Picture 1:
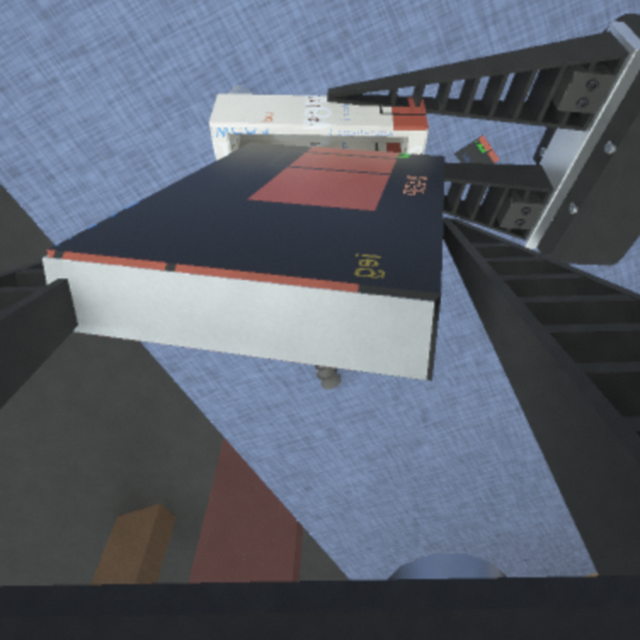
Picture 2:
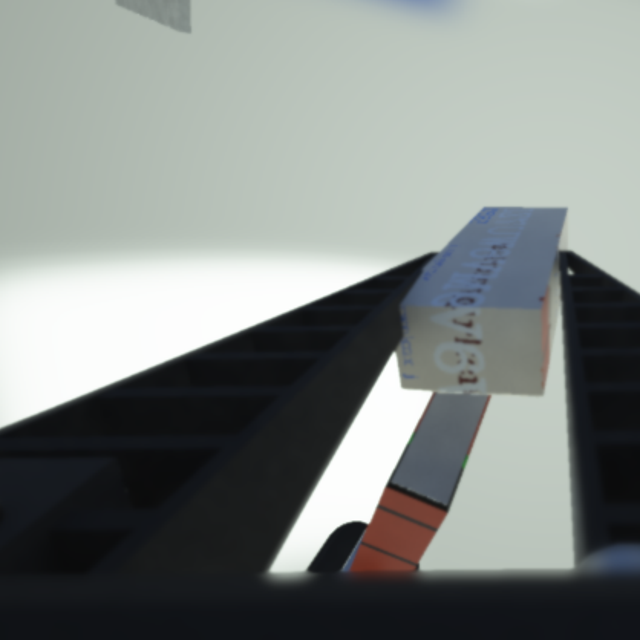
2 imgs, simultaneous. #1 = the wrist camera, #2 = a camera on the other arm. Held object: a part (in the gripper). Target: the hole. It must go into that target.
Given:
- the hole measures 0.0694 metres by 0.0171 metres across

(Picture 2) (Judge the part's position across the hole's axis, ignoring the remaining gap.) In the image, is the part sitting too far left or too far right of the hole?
Left

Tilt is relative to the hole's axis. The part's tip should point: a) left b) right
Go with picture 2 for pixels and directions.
a

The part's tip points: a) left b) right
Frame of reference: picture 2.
b

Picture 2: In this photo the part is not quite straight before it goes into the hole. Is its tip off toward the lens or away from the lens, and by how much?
Toward the lens, 19°

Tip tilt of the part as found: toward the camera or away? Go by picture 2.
As found, the tip is tilted 19° toward the camera.

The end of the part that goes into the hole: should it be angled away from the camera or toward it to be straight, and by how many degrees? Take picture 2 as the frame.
Away from the camera, 19°

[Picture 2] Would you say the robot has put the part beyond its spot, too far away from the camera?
No
